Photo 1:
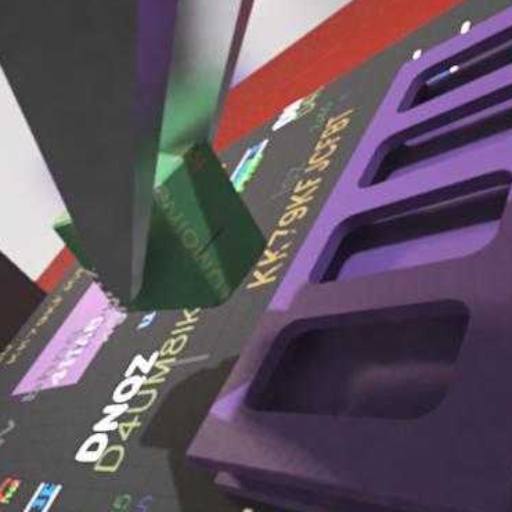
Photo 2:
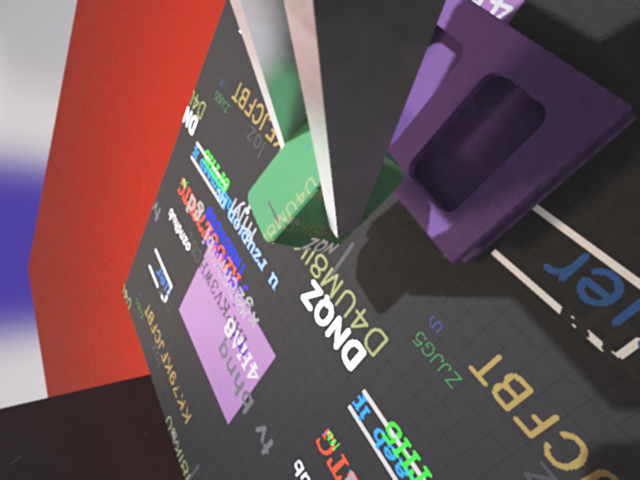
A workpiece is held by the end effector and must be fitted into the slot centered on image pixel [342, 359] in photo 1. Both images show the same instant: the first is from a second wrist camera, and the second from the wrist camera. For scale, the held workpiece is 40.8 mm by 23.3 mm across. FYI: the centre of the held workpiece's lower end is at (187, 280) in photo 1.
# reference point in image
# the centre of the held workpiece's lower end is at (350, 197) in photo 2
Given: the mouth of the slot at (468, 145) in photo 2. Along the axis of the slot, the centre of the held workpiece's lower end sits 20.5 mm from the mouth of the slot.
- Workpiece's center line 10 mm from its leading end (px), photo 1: (165, 248)
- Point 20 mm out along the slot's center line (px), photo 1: (282, 289)
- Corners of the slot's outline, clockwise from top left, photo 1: (284, 320), (477, 295), (436, 421), (237, 409)
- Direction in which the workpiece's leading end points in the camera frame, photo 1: [0.55, 0.74, 0.38]
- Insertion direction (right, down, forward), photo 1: [0.66, 0.67, 0.33]
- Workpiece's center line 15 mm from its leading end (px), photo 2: (322, 186)
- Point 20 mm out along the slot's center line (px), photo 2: (440, 131)
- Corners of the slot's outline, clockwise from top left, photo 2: (492, 65), (554, 113), (446, 218), (403, 169)
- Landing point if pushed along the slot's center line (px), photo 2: (384, 202)
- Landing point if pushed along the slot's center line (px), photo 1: (237, 334)
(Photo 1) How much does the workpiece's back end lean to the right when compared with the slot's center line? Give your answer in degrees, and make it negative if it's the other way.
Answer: 8
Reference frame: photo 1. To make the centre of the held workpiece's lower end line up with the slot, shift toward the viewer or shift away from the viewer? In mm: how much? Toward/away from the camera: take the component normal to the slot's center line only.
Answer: 34.9 mm toward
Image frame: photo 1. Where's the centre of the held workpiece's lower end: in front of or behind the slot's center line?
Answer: Behind
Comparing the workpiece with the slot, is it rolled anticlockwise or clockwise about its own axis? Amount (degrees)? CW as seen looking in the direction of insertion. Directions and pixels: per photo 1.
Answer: 0°
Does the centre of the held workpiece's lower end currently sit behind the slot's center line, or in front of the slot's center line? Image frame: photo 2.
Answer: Behind
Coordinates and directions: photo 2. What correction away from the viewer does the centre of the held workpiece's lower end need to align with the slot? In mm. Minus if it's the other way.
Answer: -25.8
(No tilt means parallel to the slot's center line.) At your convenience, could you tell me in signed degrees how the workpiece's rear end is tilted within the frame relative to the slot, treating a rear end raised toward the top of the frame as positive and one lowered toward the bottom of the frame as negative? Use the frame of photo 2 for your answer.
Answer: +8°
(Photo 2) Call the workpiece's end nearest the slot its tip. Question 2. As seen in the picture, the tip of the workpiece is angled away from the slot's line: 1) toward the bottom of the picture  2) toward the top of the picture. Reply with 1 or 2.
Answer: 1
